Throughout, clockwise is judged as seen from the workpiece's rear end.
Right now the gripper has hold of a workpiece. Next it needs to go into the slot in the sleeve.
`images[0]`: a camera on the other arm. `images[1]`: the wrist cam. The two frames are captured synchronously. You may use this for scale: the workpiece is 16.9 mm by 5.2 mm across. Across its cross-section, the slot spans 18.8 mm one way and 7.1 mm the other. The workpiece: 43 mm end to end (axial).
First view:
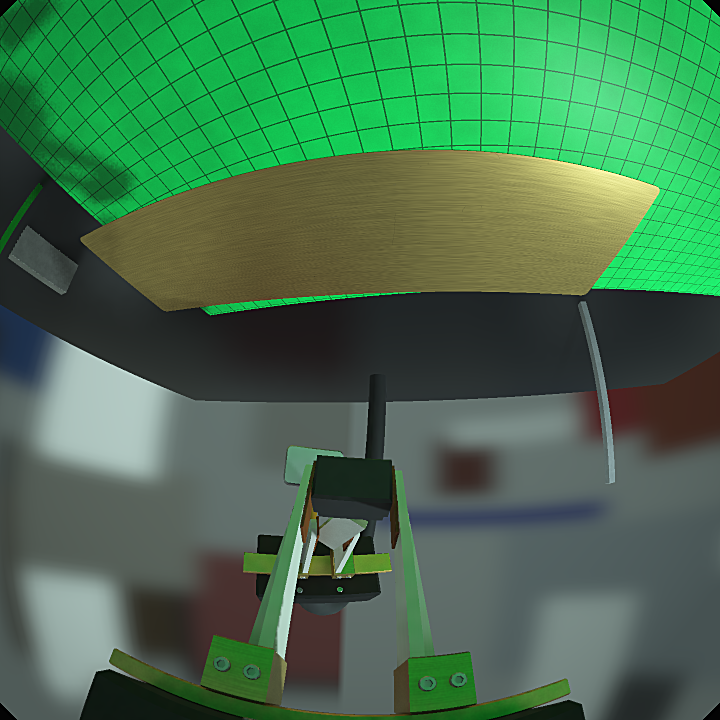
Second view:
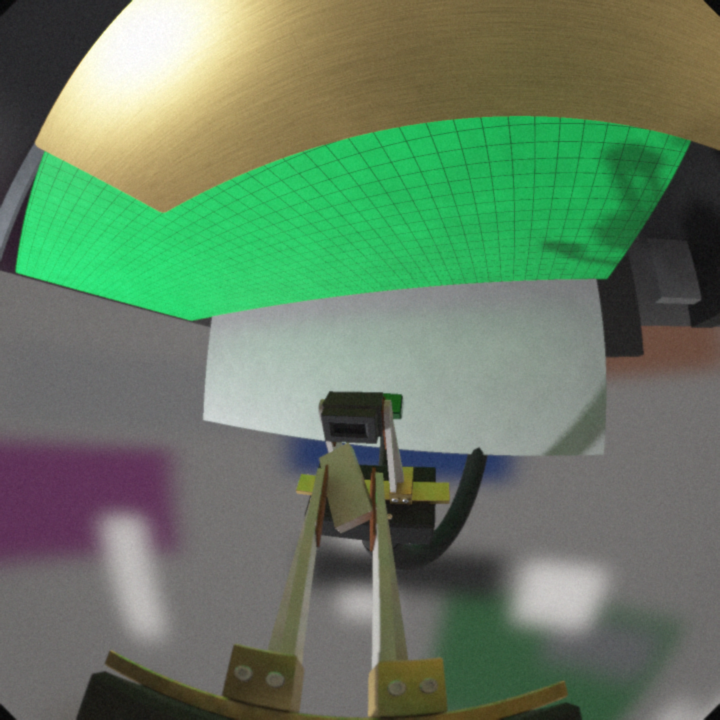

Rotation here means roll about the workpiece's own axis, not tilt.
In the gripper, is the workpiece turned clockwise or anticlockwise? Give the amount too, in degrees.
Anticlockwise, 31°
